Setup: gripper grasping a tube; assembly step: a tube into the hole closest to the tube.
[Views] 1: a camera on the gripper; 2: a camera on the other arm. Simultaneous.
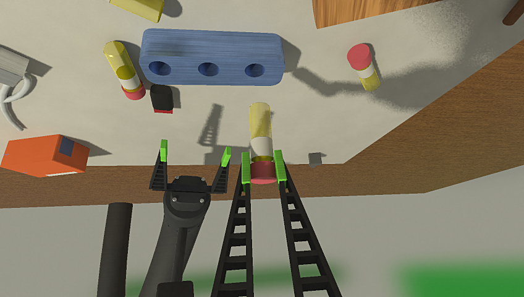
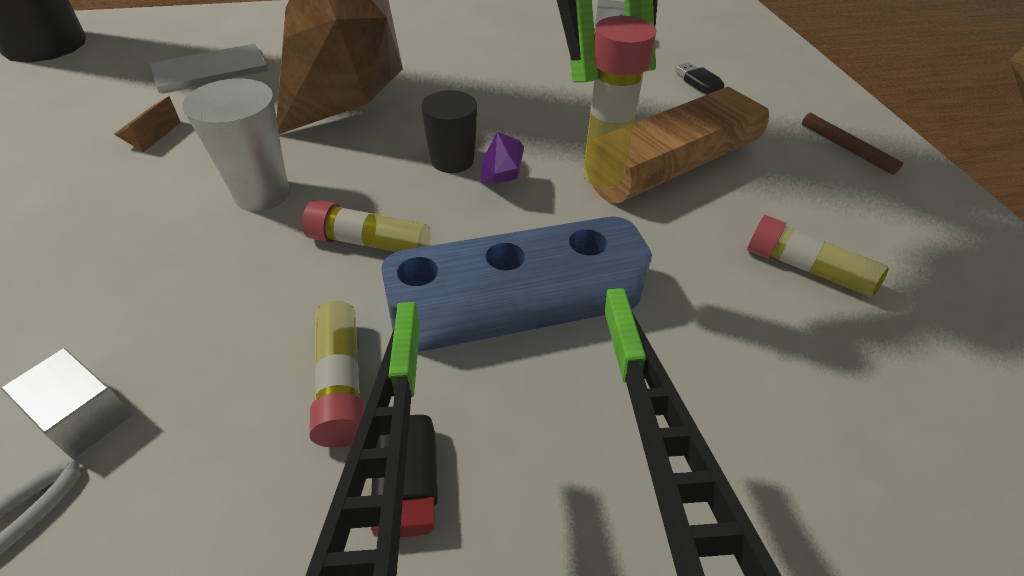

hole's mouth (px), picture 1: (254, 70)
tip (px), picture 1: (259, 107)
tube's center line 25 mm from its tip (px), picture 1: (261, 137)
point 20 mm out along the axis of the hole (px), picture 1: (256, 91)
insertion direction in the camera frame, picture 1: [-0.07, -0.92, 0.38]
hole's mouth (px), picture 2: (588, 242)
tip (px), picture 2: (603, 177)
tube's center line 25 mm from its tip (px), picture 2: (611, 119)
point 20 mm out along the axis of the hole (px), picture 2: (594, 205)
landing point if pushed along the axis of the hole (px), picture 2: (591, 242)
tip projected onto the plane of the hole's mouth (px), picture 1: (256, 71)
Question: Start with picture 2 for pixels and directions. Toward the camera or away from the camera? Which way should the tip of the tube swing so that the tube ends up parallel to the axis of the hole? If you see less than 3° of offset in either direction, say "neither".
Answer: neither
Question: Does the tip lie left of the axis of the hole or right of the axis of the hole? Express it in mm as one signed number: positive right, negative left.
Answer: 1.6
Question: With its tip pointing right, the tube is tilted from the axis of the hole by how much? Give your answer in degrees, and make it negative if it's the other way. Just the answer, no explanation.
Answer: 1
